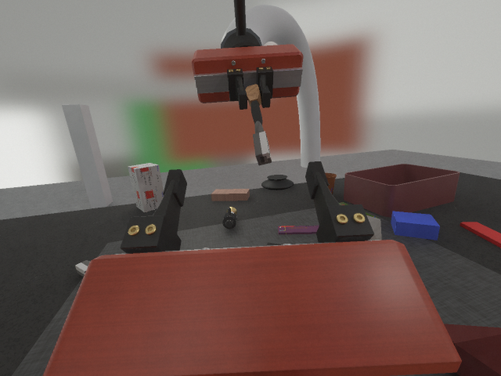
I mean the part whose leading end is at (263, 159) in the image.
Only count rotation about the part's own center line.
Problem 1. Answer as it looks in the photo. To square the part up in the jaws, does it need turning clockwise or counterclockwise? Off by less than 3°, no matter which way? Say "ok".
clockwise
